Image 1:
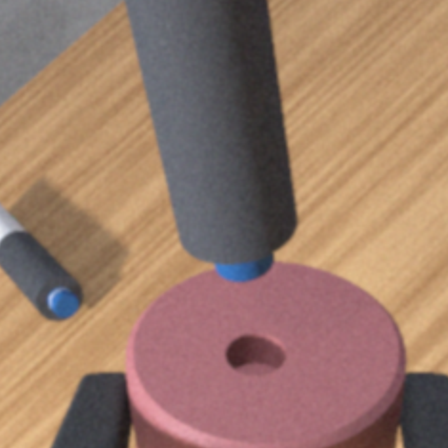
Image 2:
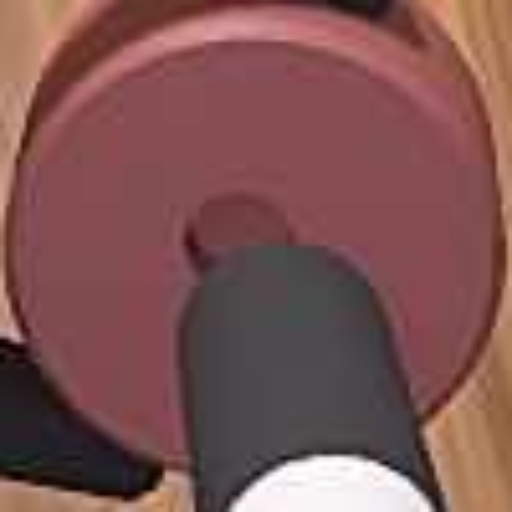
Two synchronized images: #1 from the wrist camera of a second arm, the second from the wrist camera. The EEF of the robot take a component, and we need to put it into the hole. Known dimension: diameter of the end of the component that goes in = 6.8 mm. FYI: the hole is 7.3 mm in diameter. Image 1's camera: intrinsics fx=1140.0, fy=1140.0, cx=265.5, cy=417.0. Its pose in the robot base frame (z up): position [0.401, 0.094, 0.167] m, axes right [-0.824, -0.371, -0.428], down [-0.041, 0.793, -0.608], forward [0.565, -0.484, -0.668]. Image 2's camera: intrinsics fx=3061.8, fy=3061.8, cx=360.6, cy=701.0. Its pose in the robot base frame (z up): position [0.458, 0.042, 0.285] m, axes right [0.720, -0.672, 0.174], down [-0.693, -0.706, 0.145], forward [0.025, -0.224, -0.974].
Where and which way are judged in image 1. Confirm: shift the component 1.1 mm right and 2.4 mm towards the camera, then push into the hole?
No. Tilt the component's rear end 8° right, pivoting on its tip. Then make that move, and slide it straight in.
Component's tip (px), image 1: [245, 264]
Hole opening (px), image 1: [255, 354]
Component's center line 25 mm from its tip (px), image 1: [207, 58]
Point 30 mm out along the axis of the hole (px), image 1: [253, 134]
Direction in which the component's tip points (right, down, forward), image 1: [0.13, 0.70, 0.70]
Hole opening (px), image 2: [239, 243]
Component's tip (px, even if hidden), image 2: [277, 317]
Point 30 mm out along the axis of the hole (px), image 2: [227, 453]
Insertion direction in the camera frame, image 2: [-0.01, -0.53, 0.85]
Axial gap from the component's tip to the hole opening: 11.6 mm
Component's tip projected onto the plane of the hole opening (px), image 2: [279, 242]
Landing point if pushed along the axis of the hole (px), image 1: [246, 340]
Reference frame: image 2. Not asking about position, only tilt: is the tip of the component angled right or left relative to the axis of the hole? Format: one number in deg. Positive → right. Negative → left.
-4
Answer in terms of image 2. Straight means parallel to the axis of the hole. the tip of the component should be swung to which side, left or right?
right
